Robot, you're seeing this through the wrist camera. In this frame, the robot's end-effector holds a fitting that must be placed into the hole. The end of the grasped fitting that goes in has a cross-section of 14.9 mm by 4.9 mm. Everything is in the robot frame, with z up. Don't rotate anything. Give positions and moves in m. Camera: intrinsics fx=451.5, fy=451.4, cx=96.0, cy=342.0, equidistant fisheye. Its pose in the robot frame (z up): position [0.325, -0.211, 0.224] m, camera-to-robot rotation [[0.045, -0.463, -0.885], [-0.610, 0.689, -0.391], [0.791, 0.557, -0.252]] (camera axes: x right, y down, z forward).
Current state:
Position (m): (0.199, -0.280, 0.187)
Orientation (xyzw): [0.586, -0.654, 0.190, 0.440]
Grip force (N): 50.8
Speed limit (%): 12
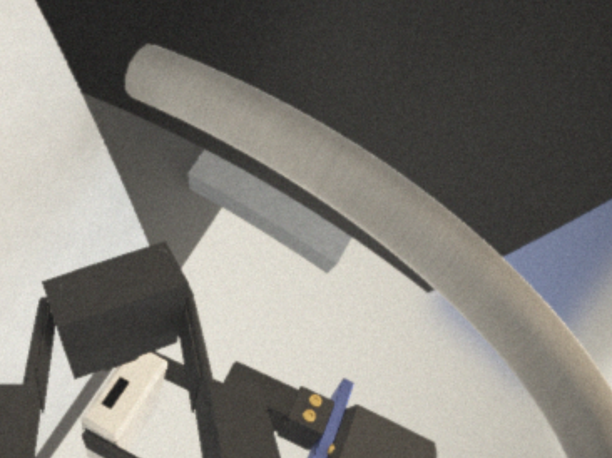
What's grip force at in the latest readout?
50.8 N
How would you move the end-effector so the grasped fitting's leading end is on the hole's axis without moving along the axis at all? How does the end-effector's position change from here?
(0.000, 0.008, 0.004)
